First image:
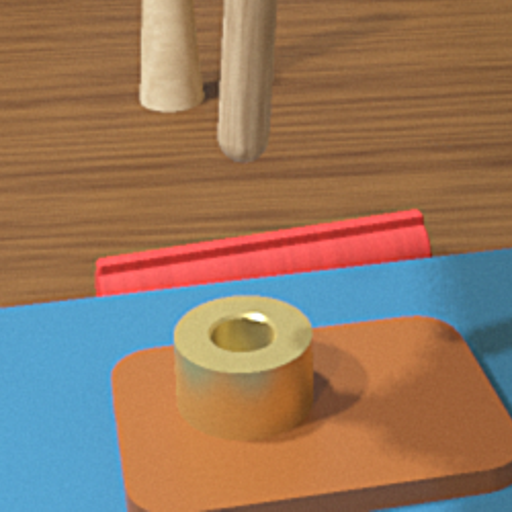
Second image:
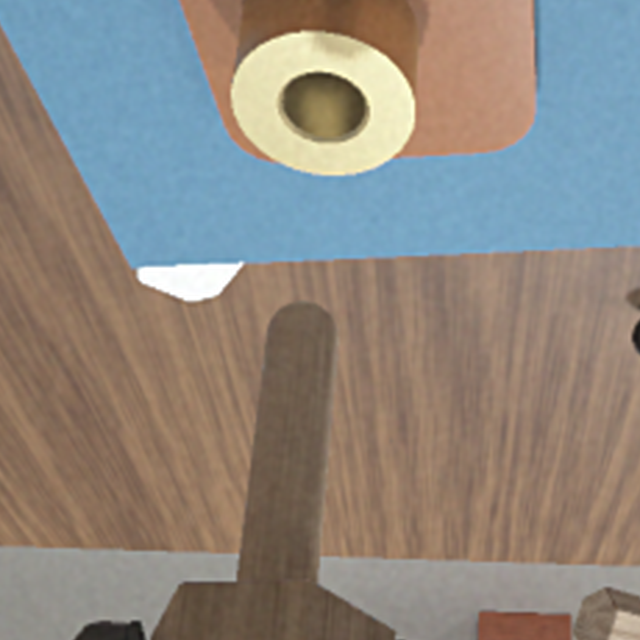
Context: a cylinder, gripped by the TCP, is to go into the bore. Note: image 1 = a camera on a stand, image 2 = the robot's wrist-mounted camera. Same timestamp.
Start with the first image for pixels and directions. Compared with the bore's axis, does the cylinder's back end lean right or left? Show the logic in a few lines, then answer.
Tip at x=242, y=159
20 mm back along its center line: x=249, y=36
If it were straight, that would be at x=238, y=36
The difference has a component of 10.7 px right
At about 6.67 px/mm, that's 10.7 / 6.67 = 1.6 mm
Its back end leans asin(1.6 / 20) = 5° that way, so its tip points left
Final answer: right
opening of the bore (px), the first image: x=243, y=332
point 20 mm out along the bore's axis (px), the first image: x=239, y=217
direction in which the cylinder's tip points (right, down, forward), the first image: [-0.05, 0.97, 0.24]
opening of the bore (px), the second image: x=323, y=108
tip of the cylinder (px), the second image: x=305, y=310
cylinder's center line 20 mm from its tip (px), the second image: x=289, y=462
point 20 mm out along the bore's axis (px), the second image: x=310, y=243
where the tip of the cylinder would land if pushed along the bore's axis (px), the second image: x=325, y=103
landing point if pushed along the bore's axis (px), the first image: x=248, y=332
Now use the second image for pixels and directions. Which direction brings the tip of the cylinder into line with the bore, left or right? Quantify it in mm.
0.1 mm left
